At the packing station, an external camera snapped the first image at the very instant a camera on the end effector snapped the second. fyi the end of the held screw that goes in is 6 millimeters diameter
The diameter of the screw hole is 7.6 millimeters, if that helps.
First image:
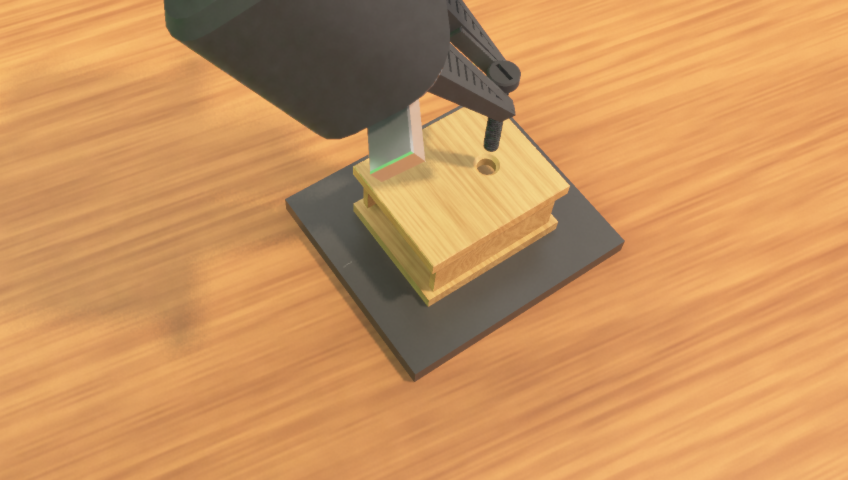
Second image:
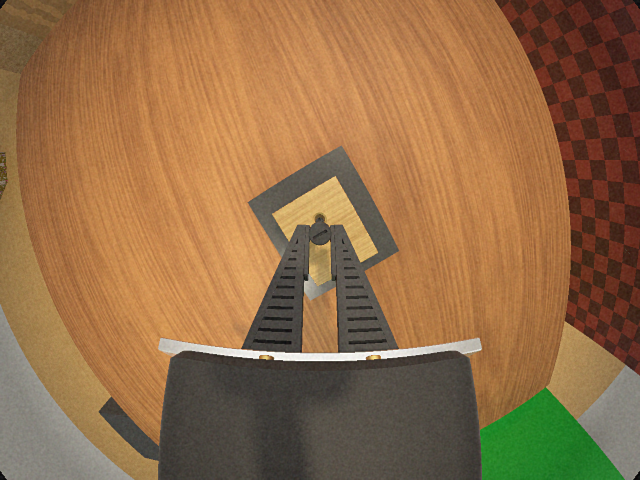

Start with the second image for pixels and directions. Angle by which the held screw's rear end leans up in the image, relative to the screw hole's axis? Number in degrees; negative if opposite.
0
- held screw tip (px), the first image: (490, 145)
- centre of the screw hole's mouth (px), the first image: (486, 164)
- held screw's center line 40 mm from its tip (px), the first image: (503, 76)
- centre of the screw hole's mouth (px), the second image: (319, 219)
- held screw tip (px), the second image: (319, 221)
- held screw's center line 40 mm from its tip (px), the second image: (319, 233)
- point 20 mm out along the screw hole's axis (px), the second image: (319, 223)
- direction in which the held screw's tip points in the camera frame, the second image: [0.00, -0.22, 0.98]
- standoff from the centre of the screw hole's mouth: 12 mm
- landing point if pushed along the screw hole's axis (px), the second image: (319, 219)
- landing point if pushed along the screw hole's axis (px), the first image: (487, 164)
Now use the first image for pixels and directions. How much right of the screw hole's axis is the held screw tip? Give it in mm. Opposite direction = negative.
0
